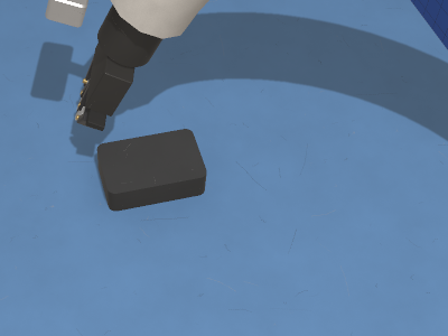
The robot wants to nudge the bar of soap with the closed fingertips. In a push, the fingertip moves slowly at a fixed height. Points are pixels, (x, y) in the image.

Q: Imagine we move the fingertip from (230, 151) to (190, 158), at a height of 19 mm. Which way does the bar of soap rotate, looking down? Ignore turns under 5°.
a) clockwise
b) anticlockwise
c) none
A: c
